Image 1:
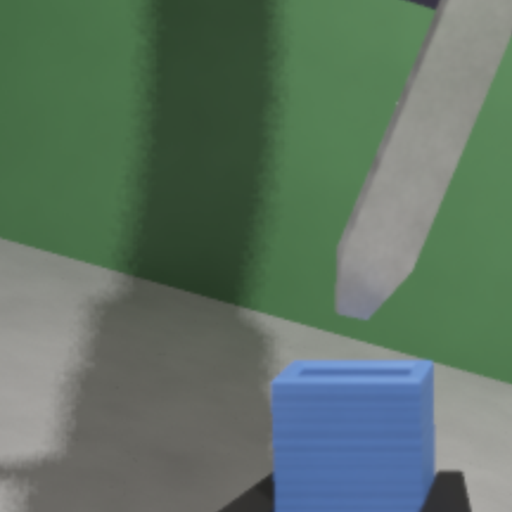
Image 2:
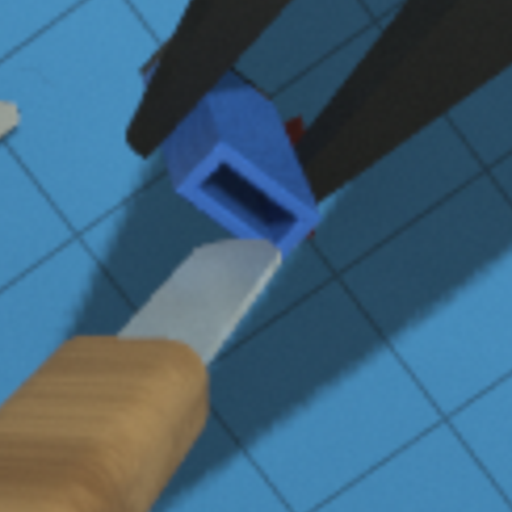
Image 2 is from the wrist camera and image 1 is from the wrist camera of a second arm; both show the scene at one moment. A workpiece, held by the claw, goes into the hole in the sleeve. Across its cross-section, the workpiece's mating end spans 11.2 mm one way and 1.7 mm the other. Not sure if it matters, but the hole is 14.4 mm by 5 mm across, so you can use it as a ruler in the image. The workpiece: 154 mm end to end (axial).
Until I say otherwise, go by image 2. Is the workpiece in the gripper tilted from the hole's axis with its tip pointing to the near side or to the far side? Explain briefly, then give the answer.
Tip at (249, 241)
50 mm back along its center line: (169, 341)
If it were straight, that would be at (316, 434)
The difference has a component of 119.8 px to the near side
At about 7.59 px/mm, that's 119.8 / 7.59 = 15.8 mm
Its back end leans asin(15.8 / 50) = 18° that way, so its tip points to the far side
Answer: far side

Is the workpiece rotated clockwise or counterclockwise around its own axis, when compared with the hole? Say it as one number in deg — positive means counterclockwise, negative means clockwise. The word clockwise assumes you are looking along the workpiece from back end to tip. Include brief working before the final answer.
Across its tip, its midline runs from (233, 241) to (266, 242)
Matched to the hole, that would run from (237, 230) to (262, 253)
So it's rolled about 42° counterclockwise
Answer: +42

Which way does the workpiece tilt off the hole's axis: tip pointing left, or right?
right

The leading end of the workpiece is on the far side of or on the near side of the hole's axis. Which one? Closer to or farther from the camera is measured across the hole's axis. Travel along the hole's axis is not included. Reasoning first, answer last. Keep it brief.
Image 2: tip at (249, 241), hole at (249, 206)
Image 1: tip at (351, 315), hole at (354, 369)
Let g be the gap along the axis, d the offset away from image 2's camera, and s the offset to the right in image 2
s ≈ -1.6 mm
In image 2 it looks 4.5 mm out along the axis: 0.45 g + 0.89 d + 0.01 s = 4.5
In image 1 it looks 7.0 mm out along the axis: 0.96 g + 0.18 d - 0.19 s = 7.0
Solving: g = 6.7 mm, d = 1.7 mm
Answer: far side
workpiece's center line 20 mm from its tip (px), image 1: (409, 177)
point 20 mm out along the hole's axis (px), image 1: (350, 218)
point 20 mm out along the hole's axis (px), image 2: (273, 272)
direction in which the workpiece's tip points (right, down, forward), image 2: [0.09, -0.11, 0.99]
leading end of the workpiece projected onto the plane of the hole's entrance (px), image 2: (242, 220)
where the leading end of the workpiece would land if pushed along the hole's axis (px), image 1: (353, 364)

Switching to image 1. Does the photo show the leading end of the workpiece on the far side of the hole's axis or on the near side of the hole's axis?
far side

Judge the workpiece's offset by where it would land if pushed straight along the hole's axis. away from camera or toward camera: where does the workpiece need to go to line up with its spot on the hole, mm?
toward camera, 2.3 mm
